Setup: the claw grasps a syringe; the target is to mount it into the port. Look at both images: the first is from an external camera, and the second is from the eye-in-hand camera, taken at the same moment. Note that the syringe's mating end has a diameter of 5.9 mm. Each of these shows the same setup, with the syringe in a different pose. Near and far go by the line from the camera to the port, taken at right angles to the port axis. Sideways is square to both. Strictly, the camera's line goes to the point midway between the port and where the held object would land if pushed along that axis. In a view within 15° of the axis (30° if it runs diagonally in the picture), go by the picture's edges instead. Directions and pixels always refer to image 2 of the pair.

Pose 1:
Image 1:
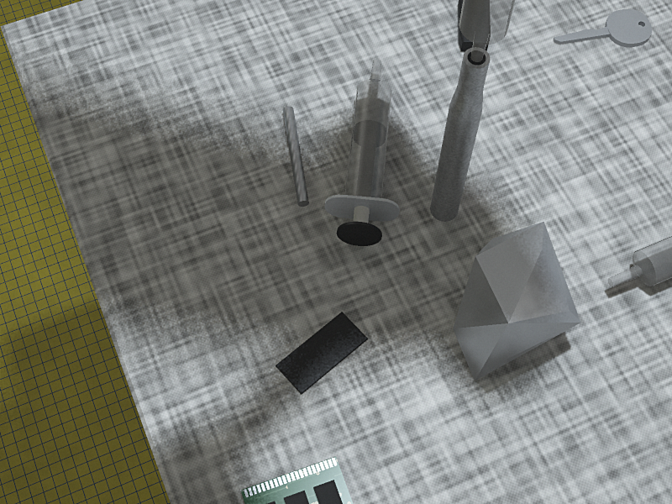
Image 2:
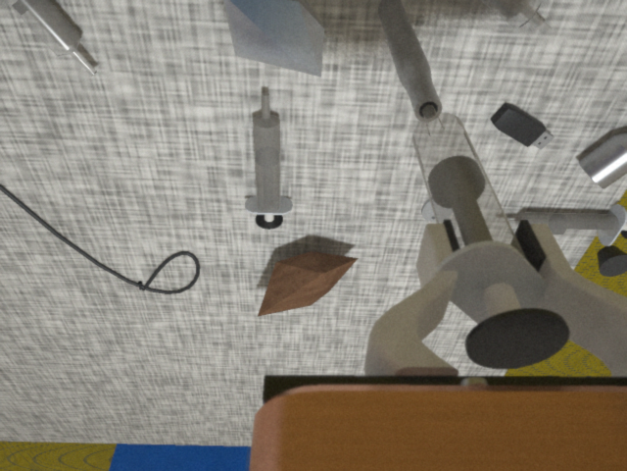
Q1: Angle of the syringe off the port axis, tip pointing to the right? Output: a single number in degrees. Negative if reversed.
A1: 0
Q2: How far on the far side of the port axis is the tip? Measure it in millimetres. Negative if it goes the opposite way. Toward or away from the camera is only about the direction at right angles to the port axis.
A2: 0.0
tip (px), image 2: (428, 110)

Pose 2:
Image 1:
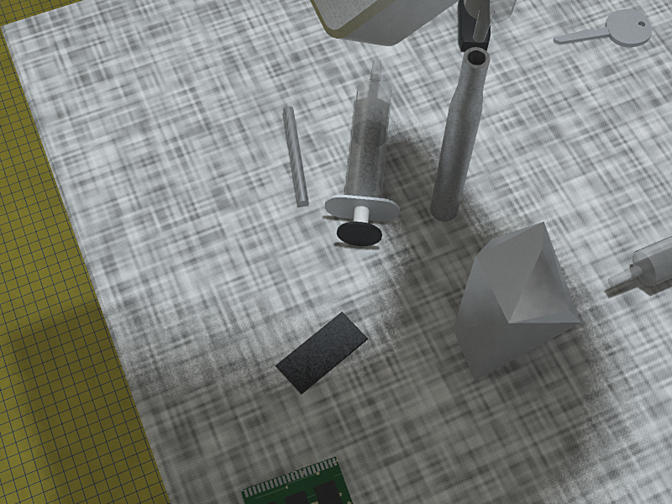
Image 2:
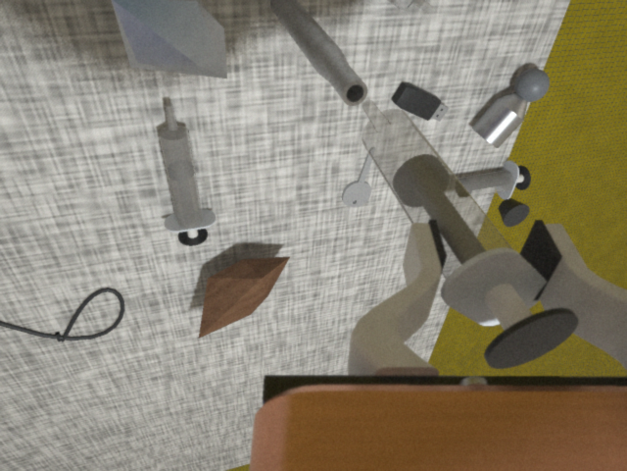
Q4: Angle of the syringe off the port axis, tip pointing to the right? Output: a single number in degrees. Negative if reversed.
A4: 3
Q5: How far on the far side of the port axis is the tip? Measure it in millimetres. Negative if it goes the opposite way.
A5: 1.3
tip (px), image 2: (368, 105)

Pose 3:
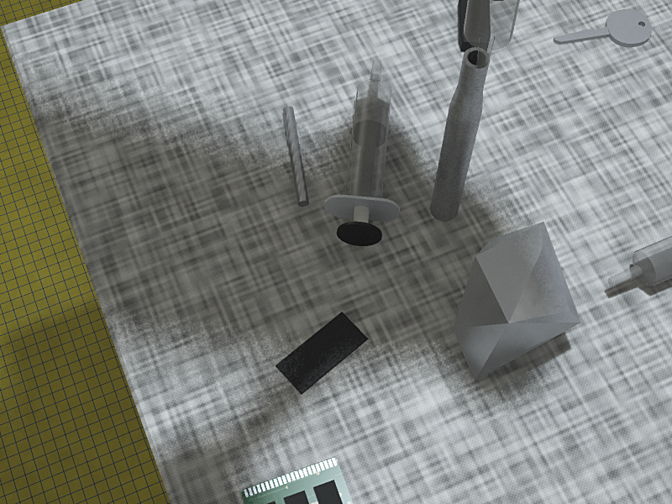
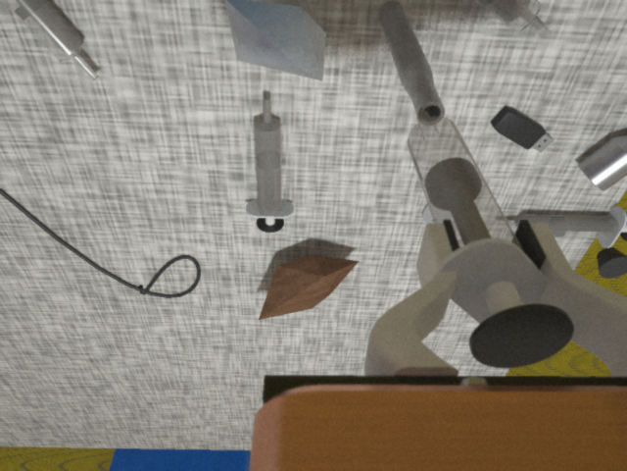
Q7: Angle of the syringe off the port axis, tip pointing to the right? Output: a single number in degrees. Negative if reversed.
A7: -2
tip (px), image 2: (421, 115)

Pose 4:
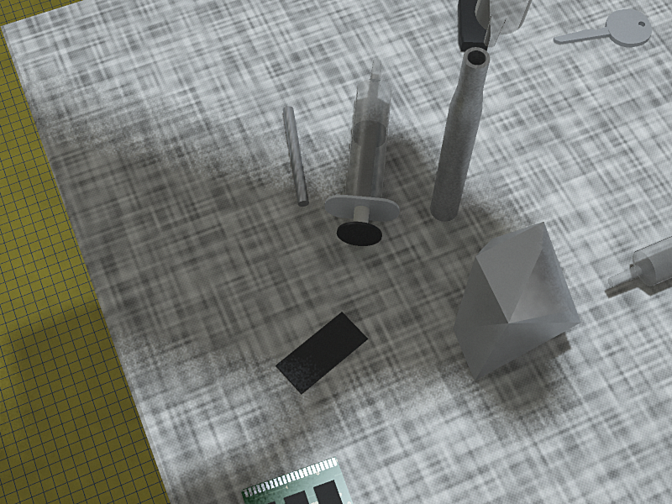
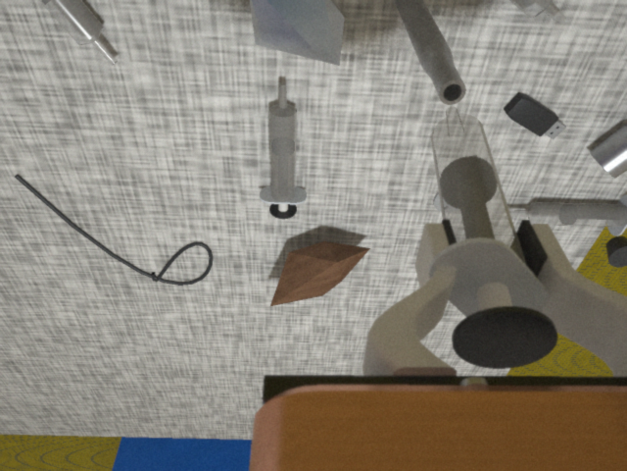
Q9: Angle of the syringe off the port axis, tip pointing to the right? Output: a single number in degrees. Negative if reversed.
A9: 5
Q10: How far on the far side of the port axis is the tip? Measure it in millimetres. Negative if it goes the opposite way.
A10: 1.8
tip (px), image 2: (451, 111)

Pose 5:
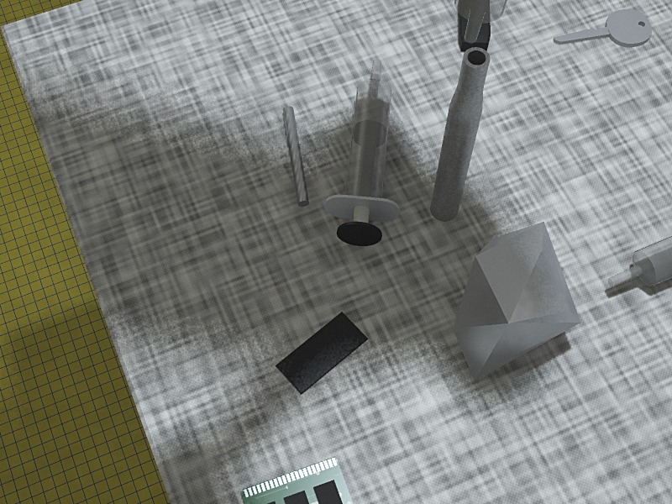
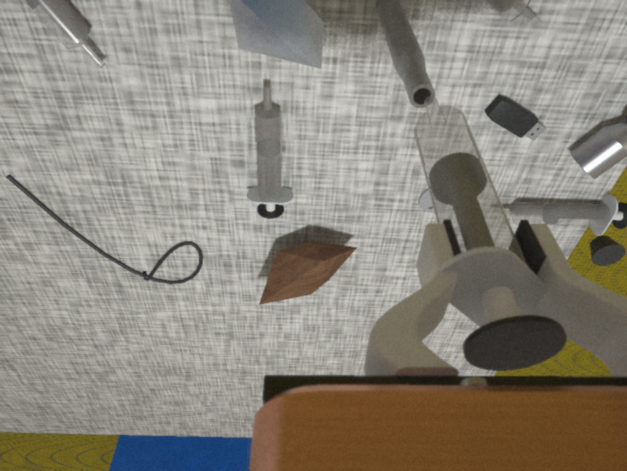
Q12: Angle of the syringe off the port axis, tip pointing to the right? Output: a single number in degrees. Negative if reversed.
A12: 2
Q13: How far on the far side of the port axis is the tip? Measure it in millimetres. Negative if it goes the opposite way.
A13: -4.6
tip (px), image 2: (430, 101)

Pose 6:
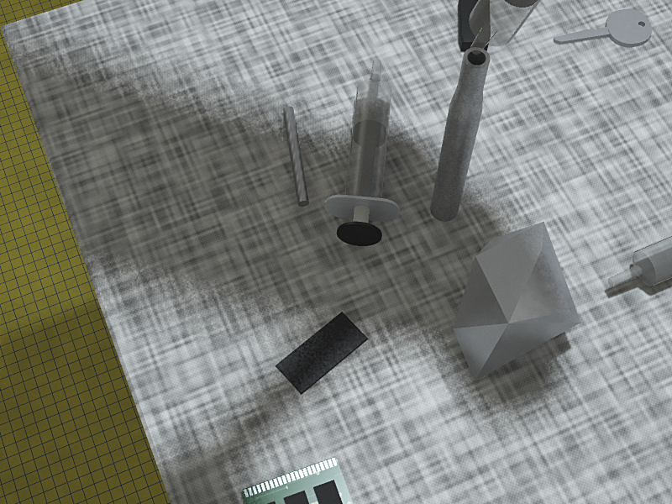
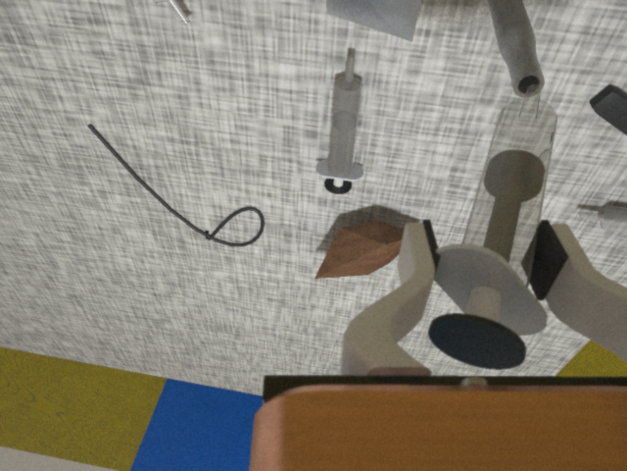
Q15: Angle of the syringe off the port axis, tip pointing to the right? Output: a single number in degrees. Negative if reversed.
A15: 15
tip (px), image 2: (534, 89)
